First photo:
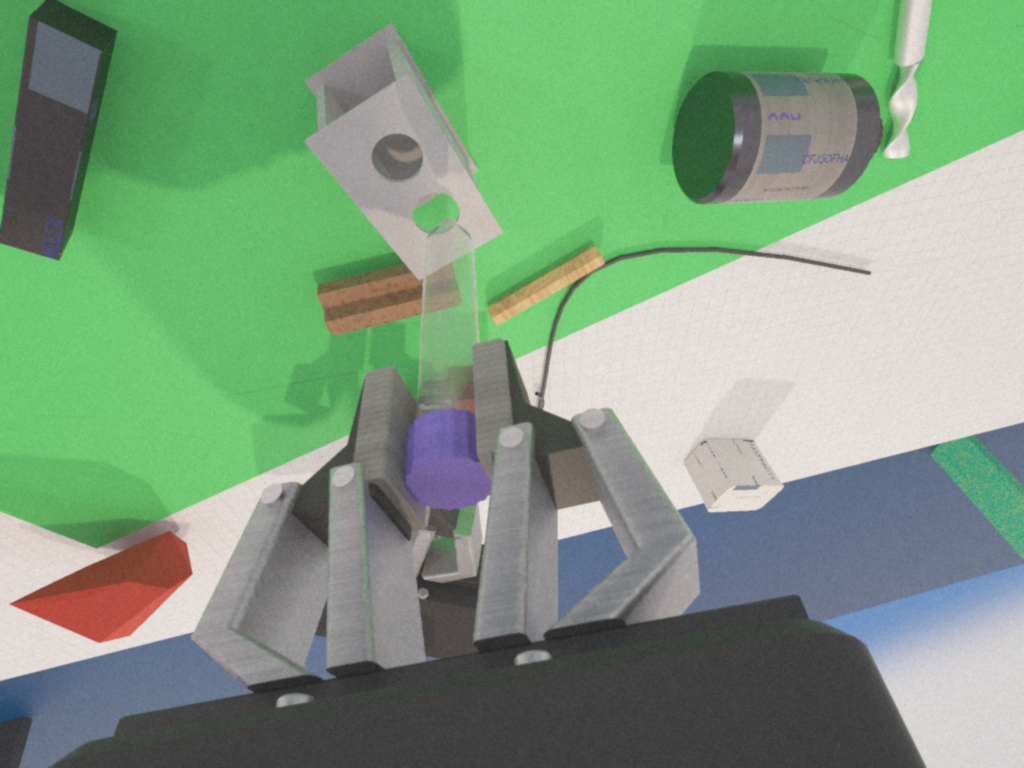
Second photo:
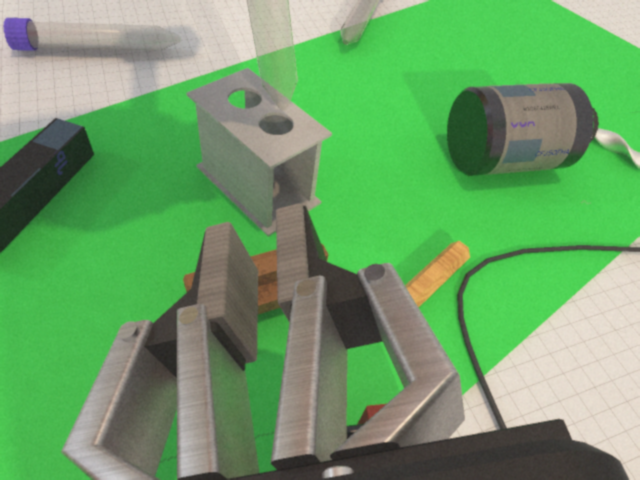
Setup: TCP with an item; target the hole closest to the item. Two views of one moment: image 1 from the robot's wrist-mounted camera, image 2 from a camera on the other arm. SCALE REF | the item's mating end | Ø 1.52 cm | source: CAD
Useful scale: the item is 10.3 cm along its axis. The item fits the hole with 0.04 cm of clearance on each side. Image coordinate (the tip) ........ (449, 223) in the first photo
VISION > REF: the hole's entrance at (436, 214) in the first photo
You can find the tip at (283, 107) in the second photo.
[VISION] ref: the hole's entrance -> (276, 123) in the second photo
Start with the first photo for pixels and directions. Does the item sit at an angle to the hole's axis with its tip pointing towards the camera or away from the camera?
away
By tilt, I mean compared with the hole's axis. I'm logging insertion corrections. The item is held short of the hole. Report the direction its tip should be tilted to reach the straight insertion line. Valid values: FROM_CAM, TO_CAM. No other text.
TO_CAM
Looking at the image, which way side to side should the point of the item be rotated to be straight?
Left
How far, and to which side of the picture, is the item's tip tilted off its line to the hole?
9° to the right
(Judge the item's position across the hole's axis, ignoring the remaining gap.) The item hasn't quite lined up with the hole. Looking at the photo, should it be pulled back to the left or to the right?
It should be pulled back to the left.
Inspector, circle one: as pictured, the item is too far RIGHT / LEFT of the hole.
Right
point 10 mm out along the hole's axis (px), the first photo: (440, 230)
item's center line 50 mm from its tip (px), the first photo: (449, 319)
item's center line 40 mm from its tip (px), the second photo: (270, 20)
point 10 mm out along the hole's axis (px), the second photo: (276, 105)
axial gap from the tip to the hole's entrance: 7.6 mm
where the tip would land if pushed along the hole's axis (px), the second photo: (282, 121)
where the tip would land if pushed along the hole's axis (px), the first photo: (445, 210)
